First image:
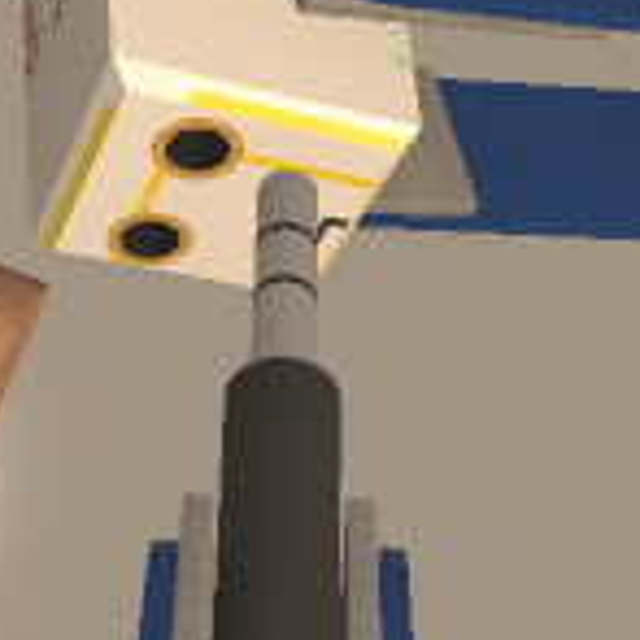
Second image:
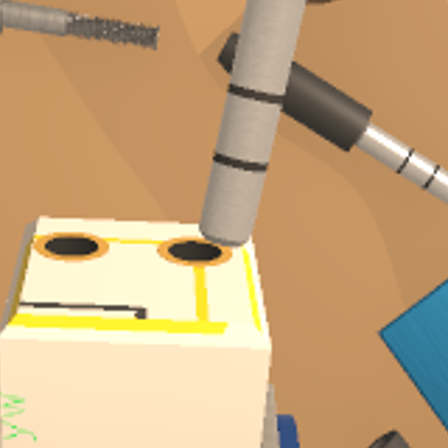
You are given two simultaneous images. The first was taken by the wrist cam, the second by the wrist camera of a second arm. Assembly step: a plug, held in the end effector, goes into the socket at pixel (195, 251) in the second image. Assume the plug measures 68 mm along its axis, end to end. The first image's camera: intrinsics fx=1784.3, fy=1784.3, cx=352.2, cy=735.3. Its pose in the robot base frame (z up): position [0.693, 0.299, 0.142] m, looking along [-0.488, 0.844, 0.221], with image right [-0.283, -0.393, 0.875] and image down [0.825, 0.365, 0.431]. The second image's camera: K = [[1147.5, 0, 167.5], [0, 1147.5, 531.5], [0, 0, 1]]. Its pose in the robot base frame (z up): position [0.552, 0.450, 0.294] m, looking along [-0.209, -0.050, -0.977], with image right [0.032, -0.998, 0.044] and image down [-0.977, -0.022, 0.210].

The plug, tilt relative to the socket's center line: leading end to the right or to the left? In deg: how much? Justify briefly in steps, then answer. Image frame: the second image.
Leading end at (222, 242)
20 mm back along its center line: (261, 65)
If it were straight, that would be at (236, 66)
The difference has a component of 26.2 px to the right
At about 9.05 px/mm, that's 26.2 / 9.05 = 2.9 mm
Its rear end leans asin(2.9 / 20) = 8° that way, so its leading end points to the left
=> Left, 8°

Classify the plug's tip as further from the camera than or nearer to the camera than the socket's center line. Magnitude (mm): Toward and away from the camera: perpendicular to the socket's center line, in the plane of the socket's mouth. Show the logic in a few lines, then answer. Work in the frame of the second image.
The second image: leading end at (222, 242), socket at (195, 251)
The first image: leading end at (288, 187), socket at (197, 149)
Let g be the gap along the axis, d the offset away from the second image's camera, and s the offset to the right in the second image
s ≈ 3.3 mm
In the second image it looks 1.3 mm out along the axis: 0.93 g + 0.38 d = 1.3
In the first image it looks 9.1 mm across the axis (right is positive): -0.9 d + 0.44 s = 9.1
Solving: g = 4.9 mm, d = -8.5 mm
=> Nearer, 8.5 mm

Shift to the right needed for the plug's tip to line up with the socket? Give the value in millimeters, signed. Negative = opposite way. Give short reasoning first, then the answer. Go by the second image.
Leading end at (222, 242), socket at (195, 251)
Gap along the axis ≈ 4.9 mm
Pushed straight in, it lands at (219, 280)
Its miss has a component of 26.4 px to the right
Scale that way ≈ 8.01 px/mm
Offset = 26.4 / 8.01 = 3.3 mm
=> -3.3

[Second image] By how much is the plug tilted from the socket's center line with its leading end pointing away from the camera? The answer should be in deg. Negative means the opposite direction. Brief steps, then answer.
If it were straight, the plug would be seen about 68° from end-on
It's seen about 79° from end-on
Its rear end leans 79 - 68 = 11° further from the camera, so its leading end points nearer to the camera
=> -11

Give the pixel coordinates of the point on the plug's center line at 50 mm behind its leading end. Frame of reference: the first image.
(278, 564)

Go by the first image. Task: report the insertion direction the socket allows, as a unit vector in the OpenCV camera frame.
[-0.09, -0.93, 0.36]

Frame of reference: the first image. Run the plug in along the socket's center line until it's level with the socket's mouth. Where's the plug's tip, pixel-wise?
(284, 149)

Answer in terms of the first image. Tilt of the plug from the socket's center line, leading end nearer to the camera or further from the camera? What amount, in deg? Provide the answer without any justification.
Further, 12°

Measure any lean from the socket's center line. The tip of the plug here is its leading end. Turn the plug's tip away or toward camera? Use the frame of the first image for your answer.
toward

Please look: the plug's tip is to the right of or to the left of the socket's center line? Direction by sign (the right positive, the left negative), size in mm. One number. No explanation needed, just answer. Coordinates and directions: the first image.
9.1

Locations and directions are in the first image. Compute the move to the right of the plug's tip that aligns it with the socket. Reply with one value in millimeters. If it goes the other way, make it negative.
-9.1
